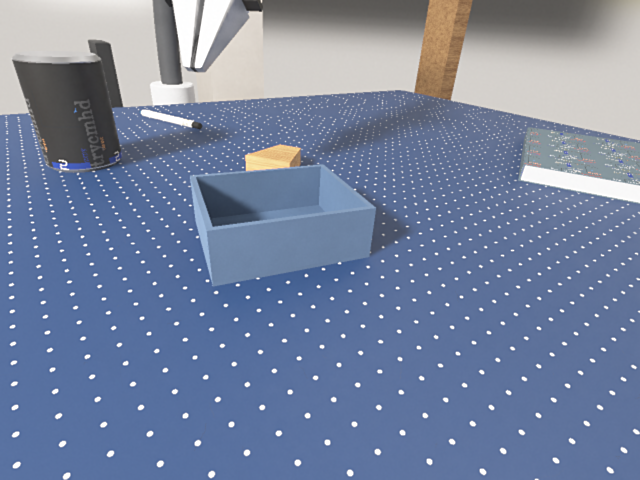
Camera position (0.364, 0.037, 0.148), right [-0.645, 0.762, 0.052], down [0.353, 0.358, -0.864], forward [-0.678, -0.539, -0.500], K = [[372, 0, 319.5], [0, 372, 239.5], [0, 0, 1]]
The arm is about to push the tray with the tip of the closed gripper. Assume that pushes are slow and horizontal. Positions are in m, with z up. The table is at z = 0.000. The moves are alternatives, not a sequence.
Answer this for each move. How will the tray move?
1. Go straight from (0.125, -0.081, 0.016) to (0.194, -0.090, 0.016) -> It slides, and turns clockwise by about 25° (seen from above).
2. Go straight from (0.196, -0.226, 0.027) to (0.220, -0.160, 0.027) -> It slides, and turns counterclockwise by about 30° (seen from above).
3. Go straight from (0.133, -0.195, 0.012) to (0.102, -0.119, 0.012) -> It slides, and turns clockwise by about 15° (seen from above).
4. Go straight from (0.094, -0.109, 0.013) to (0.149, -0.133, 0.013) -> It slides along with almost no turn.
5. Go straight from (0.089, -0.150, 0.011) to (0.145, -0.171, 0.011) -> It slides, and turns counterclockwise by about 15° (seen from above).
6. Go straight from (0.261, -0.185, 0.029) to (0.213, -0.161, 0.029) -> It slides along with almost no turn.
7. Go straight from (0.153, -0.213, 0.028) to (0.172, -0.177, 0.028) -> It slides along with almost no turn.
